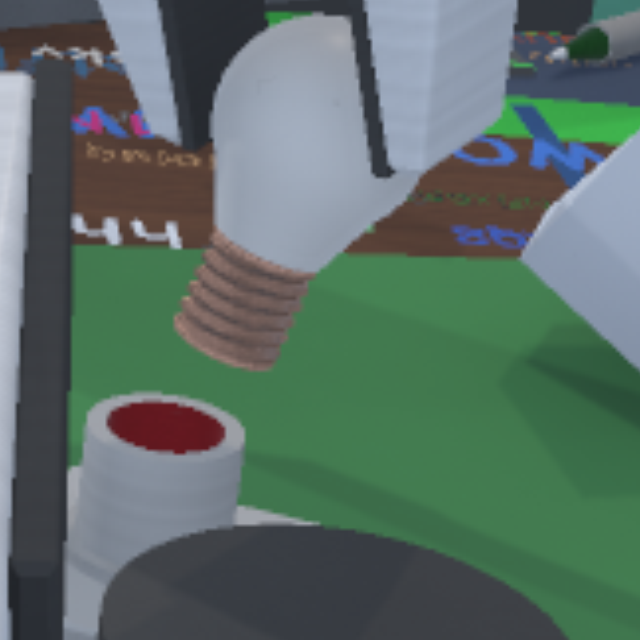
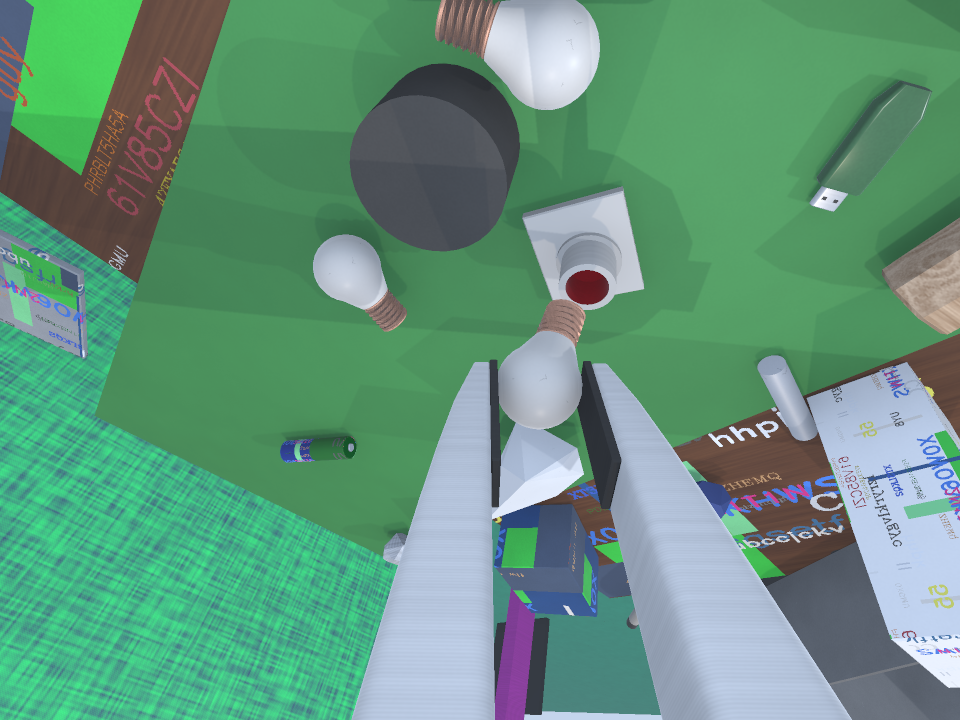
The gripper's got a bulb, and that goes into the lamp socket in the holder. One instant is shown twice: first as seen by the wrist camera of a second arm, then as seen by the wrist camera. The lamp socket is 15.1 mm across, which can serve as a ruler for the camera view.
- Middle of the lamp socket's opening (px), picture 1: (166, 426)
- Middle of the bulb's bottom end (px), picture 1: (222, 345)
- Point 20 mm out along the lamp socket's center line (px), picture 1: (183, 278)
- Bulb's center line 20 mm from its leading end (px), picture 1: (288, 200)
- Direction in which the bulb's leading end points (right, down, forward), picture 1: [-0.38, 0.90, 0.22]
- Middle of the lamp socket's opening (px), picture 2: (587, 287)
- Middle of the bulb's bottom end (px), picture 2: (566, 311)
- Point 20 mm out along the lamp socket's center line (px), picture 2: (584, 325)
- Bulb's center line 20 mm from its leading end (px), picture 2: (548, 359)
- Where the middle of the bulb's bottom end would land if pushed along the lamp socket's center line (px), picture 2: (568, 288)
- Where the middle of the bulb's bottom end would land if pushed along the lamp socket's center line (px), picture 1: (210, 442)
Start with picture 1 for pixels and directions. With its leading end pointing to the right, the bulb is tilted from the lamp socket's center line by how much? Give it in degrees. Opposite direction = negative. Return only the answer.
-16
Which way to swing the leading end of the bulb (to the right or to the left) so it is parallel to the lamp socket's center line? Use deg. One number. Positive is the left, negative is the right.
-16
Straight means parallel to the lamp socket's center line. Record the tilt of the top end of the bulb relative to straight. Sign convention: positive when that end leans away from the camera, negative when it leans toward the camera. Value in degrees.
4°
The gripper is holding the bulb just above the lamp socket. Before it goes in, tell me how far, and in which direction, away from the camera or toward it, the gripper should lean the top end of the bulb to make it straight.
4 degrees, toward the camera
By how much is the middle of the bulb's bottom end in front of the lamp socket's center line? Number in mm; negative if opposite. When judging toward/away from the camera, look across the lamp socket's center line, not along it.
+2.7
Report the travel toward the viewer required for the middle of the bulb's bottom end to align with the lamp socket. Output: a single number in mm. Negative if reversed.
-2.7
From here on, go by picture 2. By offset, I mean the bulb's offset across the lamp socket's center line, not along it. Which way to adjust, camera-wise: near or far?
Near.
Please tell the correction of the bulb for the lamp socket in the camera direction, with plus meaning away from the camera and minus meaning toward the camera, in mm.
-0.7 mm
